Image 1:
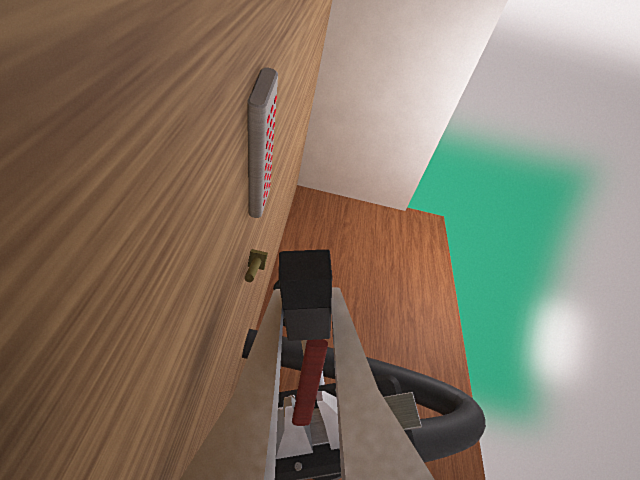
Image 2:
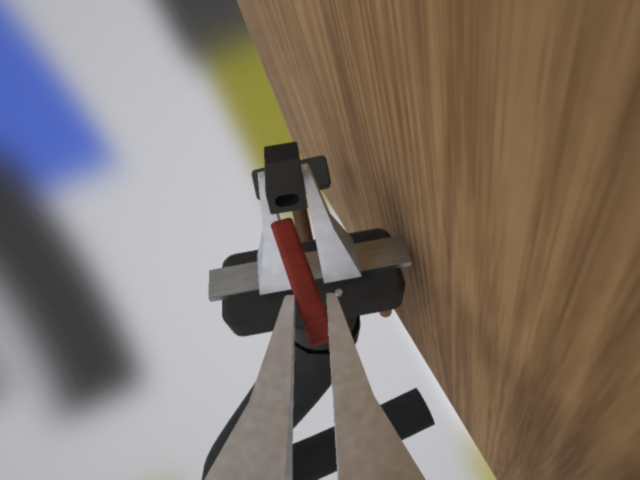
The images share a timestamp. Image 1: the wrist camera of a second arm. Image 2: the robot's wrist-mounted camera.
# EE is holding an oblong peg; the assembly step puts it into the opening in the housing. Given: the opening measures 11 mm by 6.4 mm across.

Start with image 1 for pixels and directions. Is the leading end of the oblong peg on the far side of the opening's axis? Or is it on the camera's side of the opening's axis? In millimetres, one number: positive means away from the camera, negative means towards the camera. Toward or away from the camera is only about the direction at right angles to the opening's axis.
-1
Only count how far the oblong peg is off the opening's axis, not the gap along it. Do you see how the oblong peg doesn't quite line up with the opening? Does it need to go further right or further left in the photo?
It needs to go further left.
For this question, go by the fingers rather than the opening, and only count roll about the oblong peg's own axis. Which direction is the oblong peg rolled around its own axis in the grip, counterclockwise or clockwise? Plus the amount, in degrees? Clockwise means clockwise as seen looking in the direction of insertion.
clockwise, 2°
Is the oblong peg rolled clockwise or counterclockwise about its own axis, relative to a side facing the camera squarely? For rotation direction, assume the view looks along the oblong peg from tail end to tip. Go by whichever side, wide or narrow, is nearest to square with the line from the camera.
clockwise
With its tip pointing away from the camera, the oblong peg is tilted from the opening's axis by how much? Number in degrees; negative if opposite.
19
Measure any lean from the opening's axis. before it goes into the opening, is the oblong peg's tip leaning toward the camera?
no
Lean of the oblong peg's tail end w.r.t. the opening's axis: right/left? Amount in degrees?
left, 10°
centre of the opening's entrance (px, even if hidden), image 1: (308, 325)
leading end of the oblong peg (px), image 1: (317, 343)
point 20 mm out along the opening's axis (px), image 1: (309, 347)
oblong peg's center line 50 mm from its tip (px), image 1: (302, 417)
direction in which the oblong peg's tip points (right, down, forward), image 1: [0.16, -0.87, -0.47]
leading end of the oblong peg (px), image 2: (281, 222)
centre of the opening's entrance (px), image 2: (287, 200)
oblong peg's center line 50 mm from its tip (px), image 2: (320, 334)
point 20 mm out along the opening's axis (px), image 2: (290, 229)
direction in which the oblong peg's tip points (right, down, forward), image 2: [-0.33, -0.83, 0.46]
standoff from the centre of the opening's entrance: 13 mm
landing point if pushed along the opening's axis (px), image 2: (280, 204)
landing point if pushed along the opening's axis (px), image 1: (317, 328)
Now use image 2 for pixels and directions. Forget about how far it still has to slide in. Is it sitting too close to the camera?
No
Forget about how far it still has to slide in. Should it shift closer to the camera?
Yes
